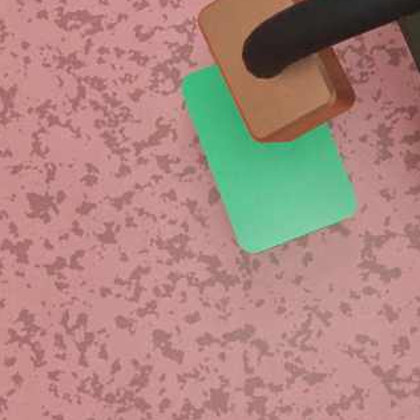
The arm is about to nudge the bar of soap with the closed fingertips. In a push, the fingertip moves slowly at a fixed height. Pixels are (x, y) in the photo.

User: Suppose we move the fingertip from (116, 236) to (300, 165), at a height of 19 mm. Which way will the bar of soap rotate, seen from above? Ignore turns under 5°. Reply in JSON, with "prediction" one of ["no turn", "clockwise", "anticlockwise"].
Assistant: {"prediction": "anticlockwise"}
